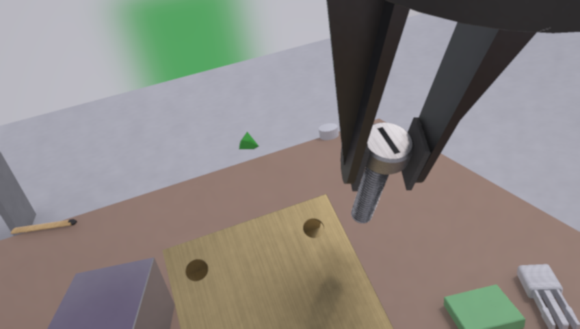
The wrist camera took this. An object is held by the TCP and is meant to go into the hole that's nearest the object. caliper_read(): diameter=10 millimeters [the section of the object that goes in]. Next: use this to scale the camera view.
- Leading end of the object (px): [361, 214]
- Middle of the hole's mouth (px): [313, 228]
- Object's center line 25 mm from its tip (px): [372, 184]
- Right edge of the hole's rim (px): [324, 230]
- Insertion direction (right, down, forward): [0.00, 0.55, 0.84]
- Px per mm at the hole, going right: 1.9
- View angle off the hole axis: 25°
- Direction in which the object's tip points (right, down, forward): [-0.04, 0.60, 0.80]
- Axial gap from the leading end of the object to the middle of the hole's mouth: 25 mm
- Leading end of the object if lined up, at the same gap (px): [316, 205]
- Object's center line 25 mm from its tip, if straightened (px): [370, 187]
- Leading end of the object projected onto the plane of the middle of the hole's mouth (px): [353, 236]

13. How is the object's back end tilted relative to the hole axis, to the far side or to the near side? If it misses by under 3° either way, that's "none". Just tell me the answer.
Far side

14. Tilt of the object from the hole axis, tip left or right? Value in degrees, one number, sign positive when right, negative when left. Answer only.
-1

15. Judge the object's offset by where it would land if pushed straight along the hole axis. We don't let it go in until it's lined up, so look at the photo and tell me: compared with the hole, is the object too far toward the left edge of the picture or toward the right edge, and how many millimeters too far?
Toward the right edge, 21 mm
